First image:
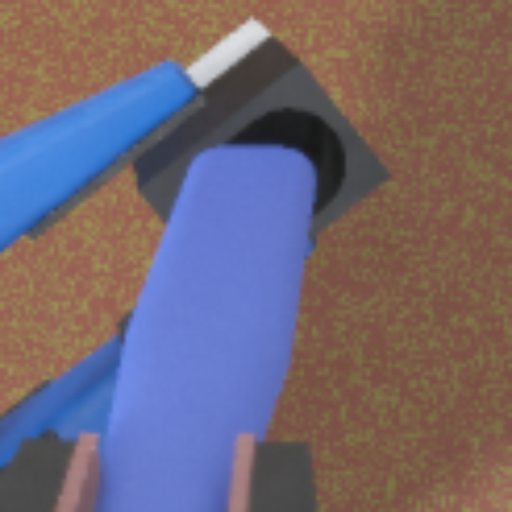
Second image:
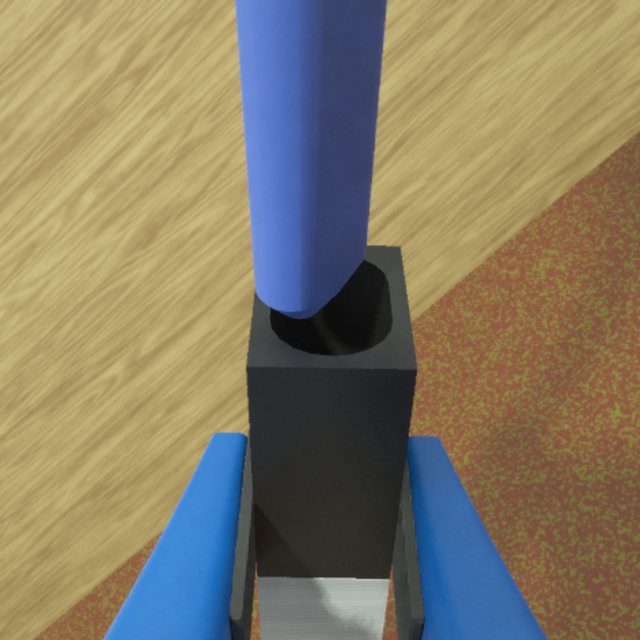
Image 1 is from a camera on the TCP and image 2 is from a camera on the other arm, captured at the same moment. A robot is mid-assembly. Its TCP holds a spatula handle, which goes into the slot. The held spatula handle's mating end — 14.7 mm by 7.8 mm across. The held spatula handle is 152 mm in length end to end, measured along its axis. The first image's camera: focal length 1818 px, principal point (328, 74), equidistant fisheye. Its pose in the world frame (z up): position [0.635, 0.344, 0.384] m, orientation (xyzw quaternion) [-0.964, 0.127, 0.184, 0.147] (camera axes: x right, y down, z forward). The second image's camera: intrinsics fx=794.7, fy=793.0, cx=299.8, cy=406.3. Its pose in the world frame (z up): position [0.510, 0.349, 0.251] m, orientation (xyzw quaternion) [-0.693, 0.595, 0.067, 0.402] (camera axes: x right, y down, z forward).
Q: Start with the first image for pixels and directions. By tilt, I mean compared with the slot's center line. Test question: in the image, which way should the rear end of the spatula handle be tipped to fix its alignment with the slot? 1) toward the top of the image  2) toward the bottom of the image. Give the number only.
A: 1
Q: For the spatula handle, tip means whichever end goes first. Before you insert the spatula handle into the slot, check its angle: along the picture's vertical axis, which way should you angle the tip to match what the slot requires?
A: Down
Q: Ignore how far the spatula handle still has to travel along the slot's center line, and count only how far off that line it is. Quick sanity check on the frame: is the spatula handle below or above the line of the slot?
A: Above
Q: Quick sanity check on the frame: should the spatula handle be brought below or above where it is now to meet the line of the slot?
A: Below
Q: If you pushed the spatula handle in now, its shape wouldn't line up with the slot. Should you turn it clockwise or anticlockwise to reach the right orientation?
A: Turn it anticlockwise.
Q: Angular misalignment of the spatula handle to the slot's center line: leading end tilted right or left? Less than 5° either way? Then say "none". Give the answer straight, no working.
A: Right
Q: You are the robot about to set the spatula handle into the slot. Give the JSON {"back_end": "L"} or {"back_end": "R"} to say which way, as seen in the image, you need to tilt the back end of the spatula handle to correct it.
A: {"back_end": "R"}
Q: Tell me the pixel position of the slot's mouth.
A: (265, 183)
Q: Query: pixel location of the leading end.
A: (254, 169)
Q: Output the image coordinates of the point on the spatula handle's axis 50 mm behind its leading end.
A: (213, 325)
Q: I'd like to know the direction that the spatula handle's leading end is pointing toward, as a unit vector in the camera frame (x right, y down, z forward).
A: [0.04, -0.23, 0.97]
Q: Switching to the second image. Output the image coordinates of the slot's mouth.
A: (330, 300)
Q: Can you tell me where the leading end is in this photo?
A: (311, 293)
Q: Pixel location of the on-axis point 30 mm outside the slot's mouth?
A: (340, 19)
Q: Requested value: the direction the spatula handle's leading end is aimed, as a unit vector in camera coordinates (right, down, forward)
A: [0.00, 0.59, 0.81]
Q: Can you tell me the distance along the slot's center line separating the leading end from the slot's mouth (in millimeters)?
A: 0.9 mm
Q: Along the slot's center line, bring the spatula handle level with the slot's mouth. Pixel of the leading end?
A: (311, 299)
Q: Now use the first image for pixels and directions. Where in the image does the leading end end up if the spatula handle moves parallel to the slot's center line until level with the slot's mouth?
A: (253, 168)
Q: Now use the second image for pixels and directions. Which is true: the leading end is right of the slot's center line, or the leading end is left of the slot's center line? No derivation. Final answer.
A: Left
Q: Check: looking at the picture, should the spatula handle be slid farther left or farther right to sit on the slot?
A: Farther right
